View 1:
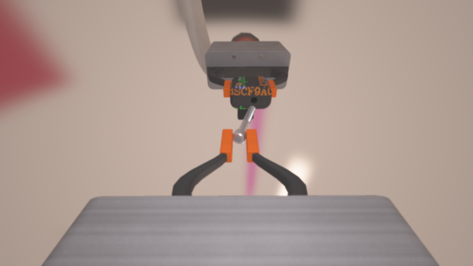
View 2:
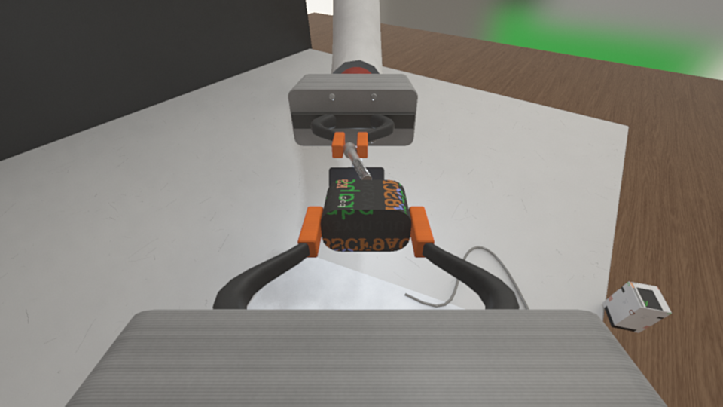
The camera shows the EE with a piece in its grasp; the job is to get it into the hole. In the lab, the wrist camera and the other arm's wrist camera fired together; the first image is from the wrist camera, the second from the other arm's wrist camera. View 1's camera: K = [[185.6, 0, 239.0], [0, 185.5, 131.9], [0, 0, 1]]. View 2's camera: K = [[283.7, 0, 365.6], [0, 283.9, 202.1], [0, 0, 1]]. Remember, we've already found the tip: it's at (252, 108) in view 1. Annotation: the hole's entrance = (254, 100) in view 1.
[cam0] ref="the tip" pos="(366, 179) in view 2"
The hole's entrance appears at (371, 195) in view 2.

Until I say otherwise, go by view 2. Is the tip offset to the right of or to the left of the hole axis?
left
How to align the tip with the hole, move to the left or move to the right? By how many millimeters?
2.5 mm right
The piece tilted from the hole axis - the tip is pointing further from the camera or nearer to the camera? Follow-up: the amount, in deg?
2° further
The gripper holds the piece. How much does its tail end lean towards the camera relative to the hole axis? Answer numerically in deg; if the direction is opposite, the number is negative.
2
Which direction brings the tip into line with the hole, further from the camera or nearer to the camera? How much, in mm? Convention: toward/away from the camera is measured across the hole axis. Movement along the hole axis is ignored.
0.6 mm nearer
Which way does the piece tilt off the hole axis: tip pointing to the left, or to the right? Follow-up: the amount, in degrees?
17° right
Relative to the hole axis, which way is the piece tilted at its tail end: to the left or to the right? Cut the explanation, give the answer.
left
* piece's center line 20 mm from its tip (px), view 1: (246, 121)
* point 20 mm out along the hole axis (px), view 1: (255, 110)
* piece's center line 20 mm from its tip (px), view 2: (357, 163)
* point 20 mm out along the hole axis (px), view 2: (371, 176)
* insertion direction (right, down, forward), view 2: [0.00, 0.56, -0.83]
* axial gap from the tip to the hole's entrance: 17.6 mm
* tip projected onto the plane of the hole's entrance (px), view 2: (367, 196)
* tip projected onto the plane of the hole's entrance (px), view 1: (251, 99)
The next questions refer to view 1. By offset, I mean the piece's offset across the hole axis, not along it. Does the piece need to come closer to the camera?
No.
